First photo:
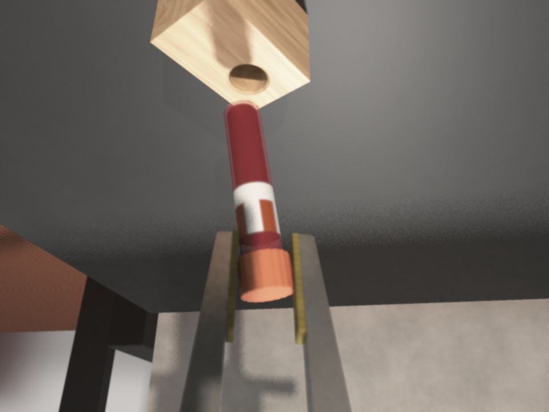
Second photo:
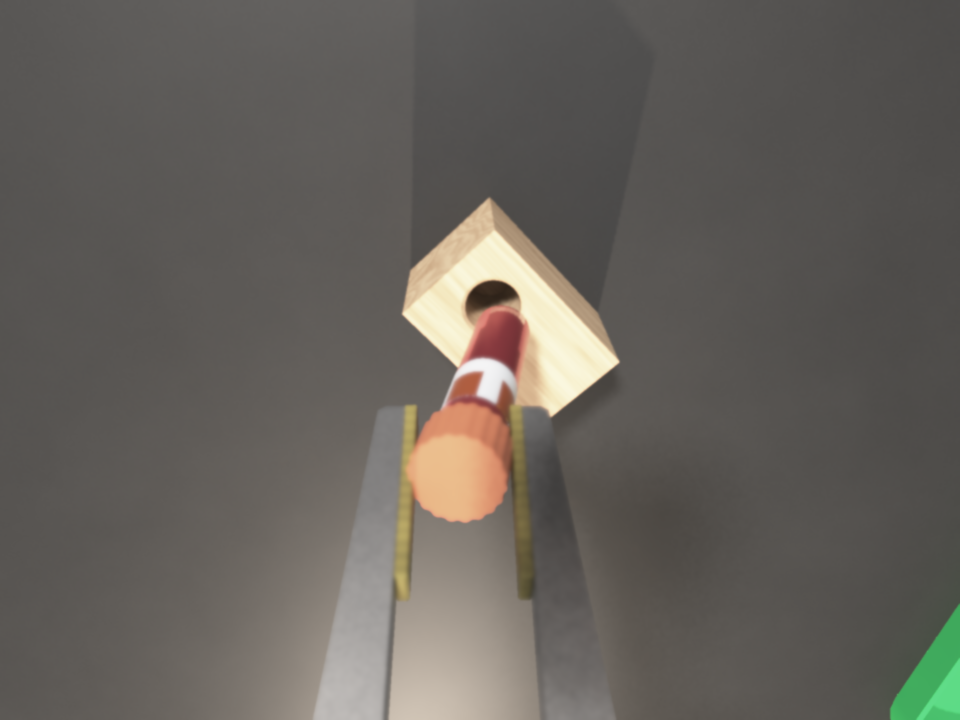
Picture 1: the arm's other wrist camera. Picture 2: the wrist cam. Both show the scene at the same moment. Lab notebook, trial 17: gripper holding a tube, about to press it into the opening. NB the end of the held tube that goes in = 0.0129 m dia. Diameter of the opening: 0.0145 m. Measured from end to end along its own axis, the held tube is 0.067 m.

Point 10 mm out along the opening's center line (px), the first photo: (246, 101)
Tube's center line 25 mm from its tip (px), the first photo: (250, 171)
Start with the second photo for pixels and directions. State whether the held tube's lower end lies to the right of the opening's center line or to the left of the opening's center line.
Right
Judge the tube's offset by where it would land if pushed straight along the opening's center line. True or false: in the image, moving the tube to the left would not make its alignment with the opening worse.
True
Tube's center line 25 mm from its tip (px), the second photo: (489, 372)
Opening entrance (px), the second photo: (493, 308)
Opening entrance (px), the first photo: (248, 80)
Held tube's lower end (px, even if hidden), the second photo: (503, 330)
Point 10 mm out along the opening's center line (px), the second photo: (494, 322)
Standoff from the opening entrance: 14 mm
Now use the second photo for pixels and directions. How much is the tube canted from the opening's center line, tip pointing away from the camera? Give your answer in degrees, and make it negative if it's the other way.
2
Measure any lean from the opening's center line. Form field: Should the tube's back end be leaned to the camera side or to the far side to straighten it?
The back end should be leaned 2° to the far side.
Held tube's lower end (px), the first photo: (241, 110)
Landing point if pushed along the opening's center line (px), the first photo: (243, 79)
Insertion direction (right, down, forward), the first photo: [0.01, -0.89, 0.46]
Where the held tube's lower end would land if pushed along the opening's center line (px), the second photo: (500, 308)
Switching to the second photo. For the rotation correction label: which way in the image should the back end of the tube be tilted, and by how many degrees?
Right, 9°
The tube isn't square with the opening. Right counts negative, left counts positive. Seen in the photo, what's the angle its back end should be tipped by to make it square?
-9°
